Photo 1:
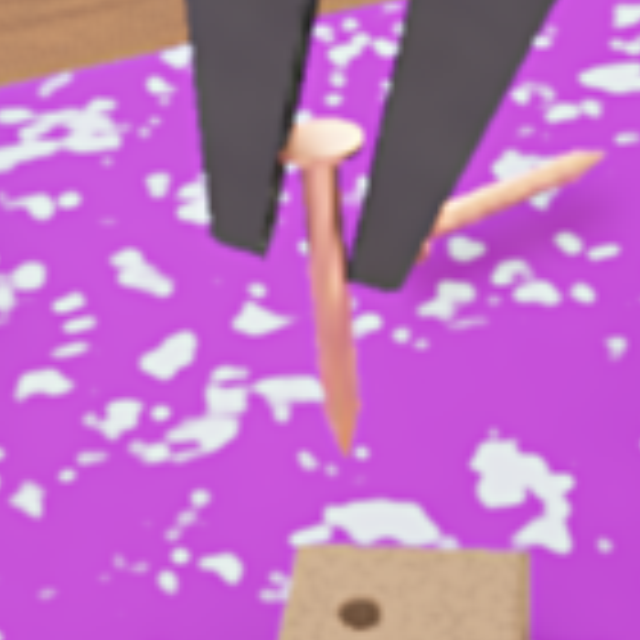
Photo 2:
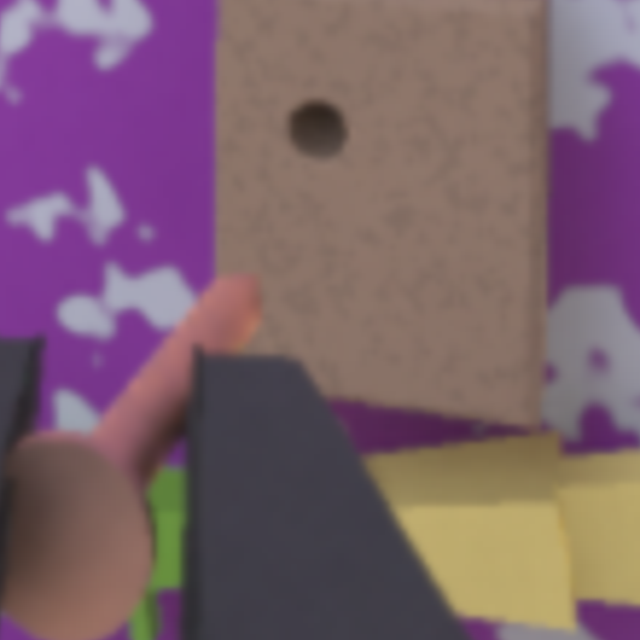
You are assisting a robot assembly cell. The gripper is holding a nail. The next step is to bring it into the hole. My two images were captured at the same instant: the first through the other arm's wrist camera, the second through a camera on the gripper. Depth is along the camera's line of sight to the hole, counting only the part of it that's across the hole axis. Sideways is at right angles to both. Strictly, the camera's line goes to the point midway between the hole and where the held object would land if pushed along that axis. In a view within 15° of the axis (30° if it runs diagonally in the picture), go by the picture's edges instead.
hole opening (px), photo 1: (360, 613)
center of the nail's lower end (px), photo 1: (346, 456)
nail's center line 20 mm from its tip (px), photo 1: (331, 293)
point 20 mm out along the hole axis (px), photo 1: (348, 487)
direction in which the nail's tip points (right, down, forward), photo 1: [0.05, 0.79, 0.62]
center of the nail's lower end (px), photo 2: (254, 276)
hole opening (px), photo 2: (317, 132)
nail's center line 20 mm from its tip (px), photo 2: (169, 392)
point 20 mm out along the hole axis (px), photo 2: (267, 243)
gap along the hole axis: 24.6 mm
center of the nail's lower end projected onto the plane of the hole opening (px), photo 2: (319, 133)
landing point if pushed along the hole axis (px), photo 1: (361, 613)
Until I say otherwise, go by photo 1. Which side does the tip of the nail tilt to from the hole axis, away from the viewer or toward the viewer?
toward
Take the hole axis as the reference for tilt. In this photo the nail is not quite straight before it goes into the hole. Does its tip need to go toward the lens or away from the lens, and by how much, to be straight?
Away from the lens, 9°
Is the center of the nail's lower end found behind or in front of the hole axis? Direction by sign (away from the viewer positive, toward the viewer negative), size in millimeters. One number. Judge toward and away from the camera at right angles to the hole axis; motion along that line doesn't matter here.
-0.1
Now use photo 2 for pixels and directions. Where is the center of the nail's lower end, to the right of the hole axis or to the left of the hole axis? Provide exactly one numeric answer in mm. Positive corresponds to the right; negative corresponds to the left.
0.2
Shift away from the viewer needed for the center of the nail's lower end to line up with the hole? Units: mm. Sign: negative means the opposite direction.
-0.1
